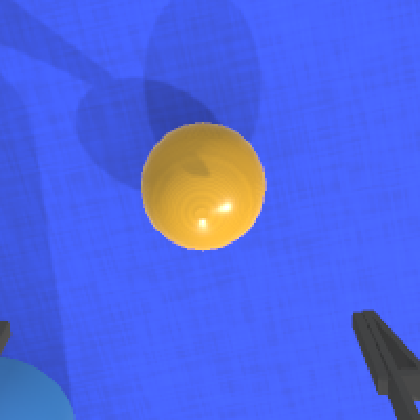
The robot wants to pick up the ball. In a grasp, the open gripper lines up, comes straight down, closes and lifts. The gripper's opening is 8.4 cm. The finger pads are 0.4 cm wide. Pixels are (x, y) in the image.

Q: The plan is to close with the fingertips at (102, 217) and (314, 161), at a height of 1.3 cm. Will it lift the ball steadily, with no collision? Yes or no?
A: Yes
